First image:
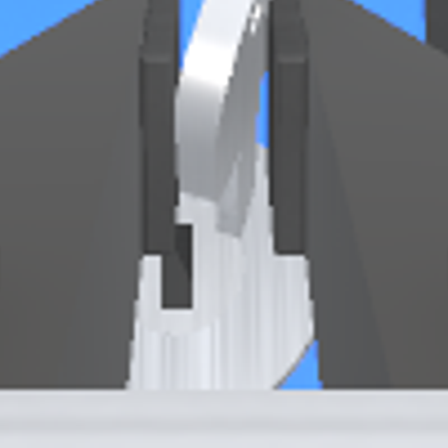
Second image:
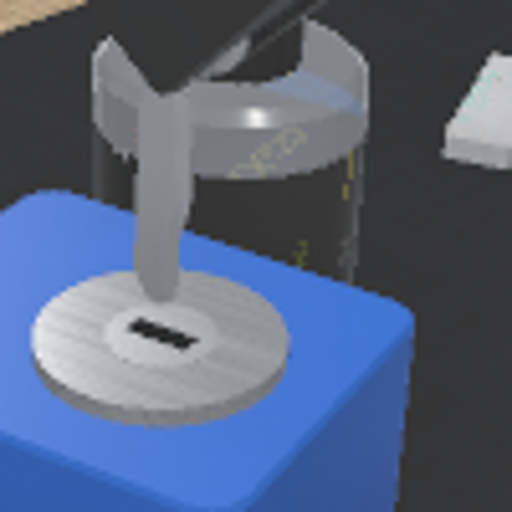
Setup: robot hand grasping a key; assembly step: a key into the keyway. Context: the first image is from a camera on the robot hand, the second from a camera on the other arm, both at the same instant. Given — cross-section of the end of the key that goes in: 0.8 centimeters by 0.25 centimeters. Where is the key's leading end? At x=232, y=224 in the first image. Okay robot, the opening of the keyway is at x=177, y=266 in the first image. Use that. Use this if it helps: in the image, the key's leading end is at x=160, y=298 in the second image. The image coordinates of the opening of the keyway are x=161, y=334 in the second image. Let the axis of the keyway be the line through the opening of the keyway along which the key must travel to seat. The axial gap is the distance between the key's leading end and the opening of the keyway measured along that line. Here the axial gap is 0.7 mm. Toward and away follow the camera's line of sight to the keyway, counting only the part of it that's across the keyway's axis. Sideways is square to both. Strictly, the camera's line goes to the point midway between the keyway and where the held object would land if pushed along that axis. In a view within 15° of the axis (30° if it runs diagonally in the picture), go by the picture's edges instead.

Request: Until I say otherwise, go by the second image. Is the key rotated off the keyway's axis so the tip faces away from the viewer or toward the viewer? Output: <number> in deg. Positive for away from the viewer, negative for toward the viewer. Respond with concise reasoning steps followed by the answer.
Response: Tip at x=160, y=298
20 mm back along its center line: x=167, y=149
If it were straight, that would be at x=162, y=157
The difference has a component of 9.3 px away from the viewer
At about 3.86 px/mm, that's 9.3 / 3.86 = 2.4 mm
Its upper end leans asin(2.4 / 20) = 7° that way, so its tip points toward the viewer
Final answer: -7
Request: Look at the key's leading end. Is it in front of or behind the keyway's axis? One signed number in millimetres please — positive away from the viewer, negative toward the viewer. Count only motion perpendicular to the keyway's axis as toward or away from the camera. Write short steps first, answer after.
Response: The second image: tip at x=160, y=298, keyway at x=161, y=334
The first image: tip at x=232, y=224, keyway at x=177, y=266
Let g be the gap along the axis, d the offset away from the second image's camera, and s the offset to the right in the second image
s ≈ -0.2 mm
In the second image it looks 4.5 mm out along the axis: 0.83 g + 0.55 d = 4.5
In the first image it looks 7.1 mm across the axis (right is positive): 1.0 d + 0.08 s = 7.1
Solving: g = 0.7 mm, d = 7.1 mm
Final answer: 7.1
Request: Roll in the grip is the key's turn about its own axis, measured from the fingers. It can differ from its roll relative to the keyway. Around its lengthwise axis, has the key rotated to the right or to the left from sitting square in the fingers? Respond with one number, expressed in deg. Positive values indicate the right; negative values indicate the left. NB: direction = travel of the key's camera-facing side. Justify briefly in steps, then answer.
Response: Across its tip, its midline runs from x=153, y=301 to x=168, y=296
Square in the fingers, that would run from x=155, y=302 to x=166, y=295
So it's rolled about 17° to the left
Final answer: -17
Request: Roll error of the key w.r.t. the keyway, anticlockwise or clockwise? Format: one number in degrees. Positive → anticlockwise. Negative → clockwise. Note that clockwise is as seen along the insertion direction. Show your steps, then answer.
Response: Across its tip, its midline runs from x=153, y=301 to x=168, y=296
Matched to the keyway, that would run from x=155, y=302 to x=166, y=295
So it's rolled about 17° clockwise
Final answer: -17
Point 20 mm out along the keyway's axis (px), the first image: x=145, y=204
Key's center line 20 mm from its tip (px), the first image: x=233, y=150
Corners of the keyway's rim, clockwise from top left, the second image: x=124, y=329, x=138, y=317, x=199, y=339, x=185, y=351
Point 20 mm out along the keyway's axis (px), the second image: x=163, y=191
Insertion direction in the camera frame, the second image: [-0.09, 0.83, 0.56]
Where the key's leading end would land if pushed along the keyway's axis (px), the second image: x=160, y=303
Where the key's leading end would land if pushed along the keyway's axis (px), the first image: x=233, y=226
